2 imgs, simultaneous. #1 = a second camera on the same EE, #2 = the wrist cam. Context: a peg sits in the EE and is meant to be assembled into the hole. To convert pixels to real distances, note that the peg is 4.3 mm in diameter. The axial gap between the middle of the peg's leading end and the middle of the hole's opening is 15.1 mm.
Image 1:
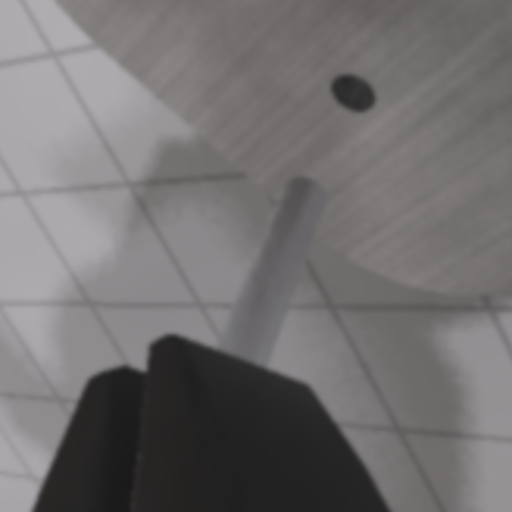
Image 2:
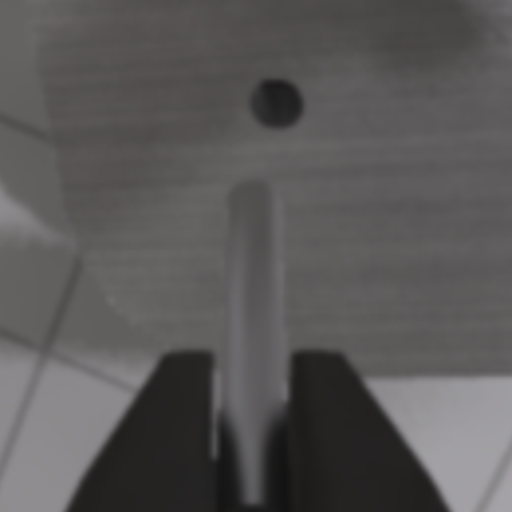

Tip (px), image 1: (305, 195)
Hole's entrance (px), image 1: (353, 93)
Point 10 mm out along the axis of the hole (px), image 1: (319, 154)
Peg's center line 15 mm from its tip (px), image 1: (259, 311)
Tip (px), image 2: (253, 204)
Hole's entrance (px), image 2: (276, 104)
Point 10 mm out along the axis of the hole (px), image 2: (261, 162)
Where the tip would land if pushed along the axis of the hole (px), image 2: (276, 111)
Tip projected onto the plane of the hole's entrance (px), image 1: (357, 98)
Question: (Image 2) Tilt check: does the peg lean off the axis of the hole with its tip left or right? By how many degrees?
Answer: 8° left
